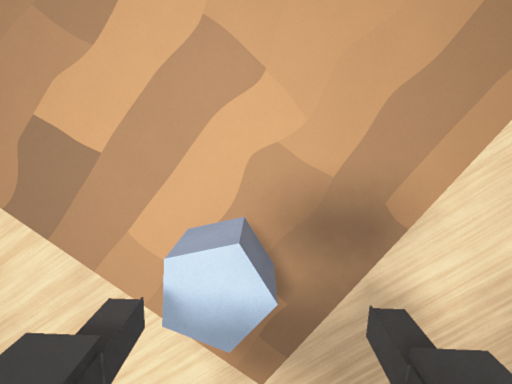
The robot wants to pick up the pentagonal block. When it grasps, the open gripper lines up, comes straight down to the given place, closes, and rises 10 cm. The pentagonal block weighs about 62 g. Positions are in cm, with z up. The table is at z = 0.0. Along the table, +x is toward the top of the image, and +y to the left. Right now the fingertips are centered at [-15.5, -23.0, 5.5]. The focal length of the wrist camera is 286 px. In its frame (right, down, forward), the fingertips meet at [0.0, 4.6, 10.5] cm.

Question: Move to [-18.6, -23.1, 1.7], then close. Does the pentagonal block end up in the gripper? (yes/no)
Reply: no
